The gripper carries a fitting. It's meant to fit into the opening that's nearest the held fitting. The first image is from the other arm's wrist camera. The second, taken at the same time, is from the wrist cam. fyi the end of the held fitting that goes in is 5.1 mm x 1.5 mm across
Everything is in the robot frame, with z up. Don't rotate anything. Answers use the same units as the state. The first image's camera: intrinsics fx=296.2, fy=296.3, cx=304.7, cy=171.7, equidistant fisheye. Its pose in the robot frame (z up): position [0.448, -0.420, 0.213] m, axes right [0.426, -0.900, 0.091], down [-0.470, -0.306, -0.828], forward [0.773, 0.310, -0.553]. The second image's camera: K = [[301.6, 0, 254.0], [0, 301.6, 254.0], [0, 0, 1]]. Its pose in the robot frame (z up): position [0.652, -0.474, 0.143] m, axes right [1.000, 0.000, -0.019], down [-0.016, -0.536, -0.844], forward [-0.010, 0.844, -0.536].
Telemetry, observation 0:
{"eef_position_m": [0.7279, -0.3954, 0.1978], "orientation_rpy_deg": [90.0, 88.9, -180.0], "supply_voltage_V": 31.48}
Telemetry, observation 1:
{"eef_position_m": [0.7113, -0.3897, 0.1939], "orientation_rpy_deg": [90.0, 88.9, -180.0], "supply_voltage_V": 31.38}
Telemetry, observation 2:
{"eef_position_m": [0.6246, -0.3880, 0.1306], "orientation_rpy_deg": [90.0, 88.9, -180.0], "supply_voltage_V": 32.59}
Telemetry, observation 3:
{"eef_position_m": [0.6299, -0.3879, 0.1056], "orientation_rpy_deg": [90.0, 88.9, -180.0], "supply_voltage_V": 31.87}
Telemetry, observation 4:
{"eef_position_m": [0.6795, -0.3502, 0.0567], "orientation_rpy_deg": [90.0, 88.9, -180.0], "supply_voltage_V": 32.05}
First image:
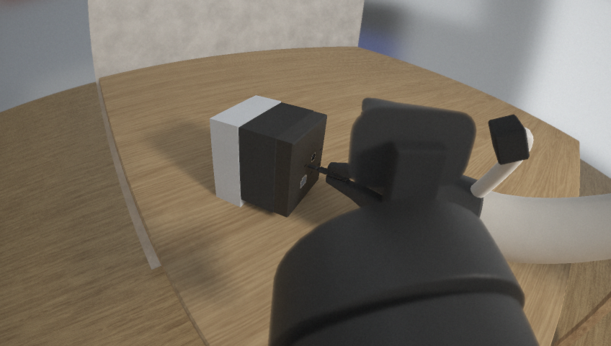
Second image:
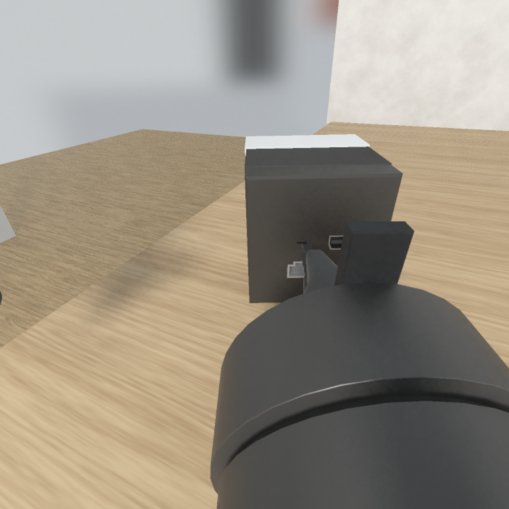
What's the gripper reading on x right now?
0.6795 m
